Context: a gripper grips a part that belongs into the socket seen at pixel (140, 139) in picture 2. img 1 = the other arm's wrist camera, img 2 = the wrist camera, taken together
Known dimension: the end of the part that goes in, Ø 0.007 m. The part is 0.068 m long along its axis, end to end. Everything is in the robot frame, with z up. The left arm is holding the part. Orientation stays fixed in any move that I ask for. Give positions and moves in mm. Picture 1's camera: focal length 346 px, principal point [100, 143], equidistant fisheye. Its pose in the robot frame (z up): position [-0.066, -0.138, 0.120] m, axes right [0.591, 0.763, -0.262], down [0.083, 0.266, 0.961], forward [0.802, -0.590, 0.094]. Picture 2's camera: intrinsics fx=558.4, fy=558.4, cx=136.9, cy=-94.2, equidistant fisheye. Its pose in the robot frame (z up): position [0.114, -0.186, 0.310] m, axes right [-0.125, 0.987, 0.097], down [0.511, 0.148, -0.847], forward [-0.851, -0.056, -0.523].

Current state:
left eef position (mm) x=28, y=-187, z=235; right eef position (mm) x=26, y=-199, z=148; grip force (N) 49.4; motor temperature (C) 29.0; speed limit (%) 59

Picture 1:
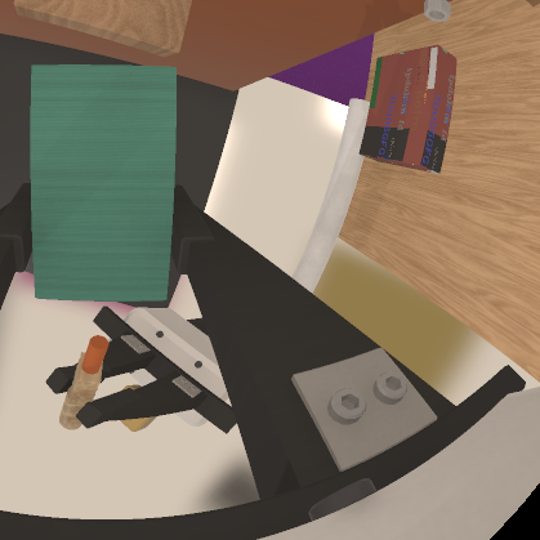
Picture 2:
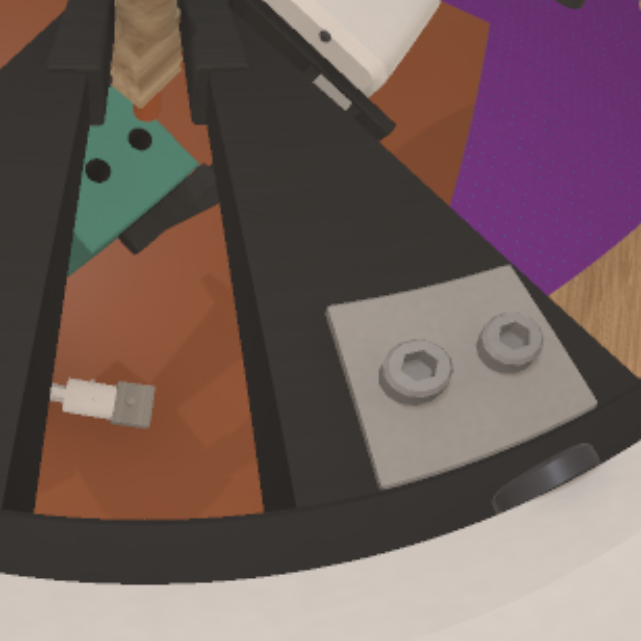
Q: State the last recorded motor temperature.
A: 29.0 C
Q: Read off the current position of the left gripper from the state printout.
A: x=28, y=-187, z=235
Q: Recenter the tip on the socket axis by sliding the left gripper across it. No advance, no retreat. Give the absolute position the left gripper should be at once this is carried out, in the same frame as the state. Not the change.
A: x=22, y=-181, z=234
